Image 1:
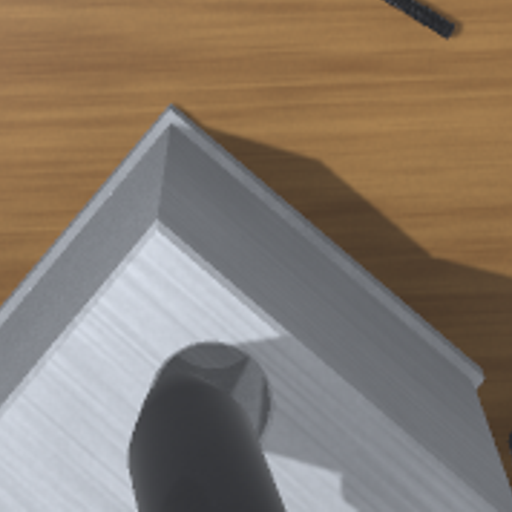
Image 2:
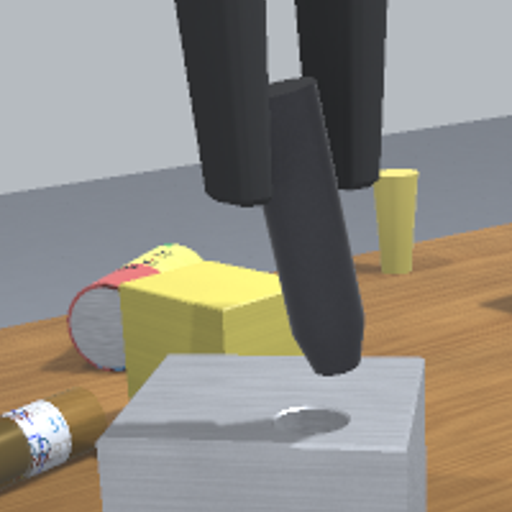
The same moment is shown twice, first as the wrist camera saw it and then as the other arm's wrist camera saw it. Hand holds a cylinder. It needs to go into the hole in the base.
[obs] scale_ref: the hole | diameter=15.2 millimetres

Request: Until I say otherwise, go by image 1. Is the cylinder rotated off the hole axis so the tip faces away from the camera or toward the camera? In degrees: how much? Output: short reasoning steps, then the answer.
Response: Tip at x=180, y=412
10 mm back along its center line: x=193, y=457
If it were straight, that would be at x=177, y=456
The difference has a component of 1.0 px away from the camera
At about 9.1 px/mm, that's 1.0 / 9.1 = 0.1 mm
Its rear end leans asin(0.1 / 10) = 1° that way, so its tip points toward the camera
So: toward, 1°

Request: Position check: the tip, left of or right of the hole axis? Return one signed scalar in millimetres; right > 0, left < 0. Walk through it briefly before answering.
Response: Tip at x=180, y=412, hole at x=210, y=405
Gap along the axis ≈ 12.4 mm
Pushed straight in, it lands at x=183, y=364
Its miss has a component of 29.0 px left
Scale that way ≈ 7.84 px/mm
Offset = 29.0 / 7.84 = 3.7 mm
So: -3.7

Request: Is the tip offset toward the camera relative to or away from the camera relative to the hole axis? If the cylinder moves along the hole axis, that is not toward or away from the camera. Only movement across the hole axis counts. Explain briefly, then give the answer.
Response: Image 1: tip at x=180, y=412, hole at x=210, y=405
Image 2: tip at x=337, y=365, hole at x=310, y=419
Let g be the gap along the axis, d the offset away from image 1's camera, and s the offset to the right in image 1
s ≈ -3.7 mm
In image 1 it looks 0.8 mm out along the axis: 0.43 g + 0.9 d + 0.02 s = 0.8
In image 2 it looks 10.6 mm out along the axis: 0.93 g + 0.32 d - 0.17 s = 10.6
Solving: g = 12.4 mm, d = -5.0 mm
So: toward

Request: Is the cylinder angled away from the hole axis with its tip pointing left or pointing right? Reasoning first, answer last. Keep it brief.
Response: Tip at x=180, y=412
10 mm back along its center line: x=193, y=457
If it were straight, that would be at x=177, y=456
The difference has a component of 16.6 px right
At about 8.92 px/mm, that's 16.6 / 8.92 = 1.9 mm
Its rear end leans asin(1.9 / 10) = 11° that way, so its tip points left
So: left
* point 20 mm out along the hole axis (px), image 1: x=208, y=491
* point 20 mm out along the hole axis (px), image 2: x=307, y=325
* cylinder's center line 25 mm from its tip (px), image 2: x=311, y=247
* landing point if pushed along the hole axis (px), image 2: x=338, y=423
